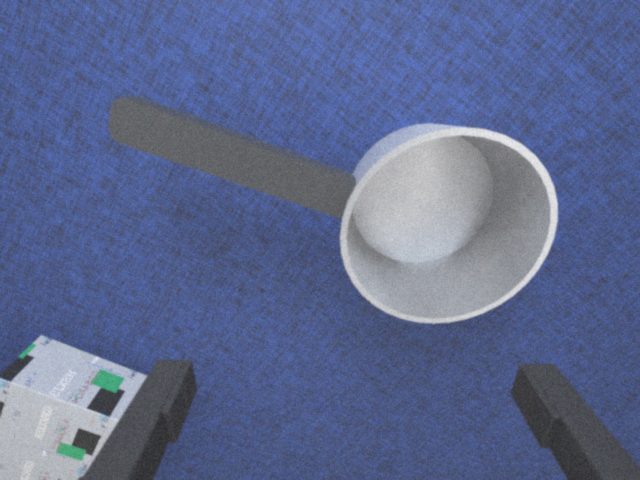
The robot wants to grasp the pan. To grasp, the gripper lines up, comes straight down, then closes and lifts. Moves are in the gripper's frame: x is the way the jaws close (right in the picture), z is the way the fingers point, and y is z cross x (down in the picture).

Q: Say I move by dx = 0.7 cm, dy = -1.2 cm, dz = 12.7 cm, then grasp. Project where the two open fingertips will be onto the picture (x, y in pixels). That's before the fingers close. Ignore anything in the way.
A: (267, 206) and (436, 207)

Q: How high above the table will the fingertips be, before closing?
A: 2.2 cm

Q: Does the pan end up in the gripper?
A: Yes.
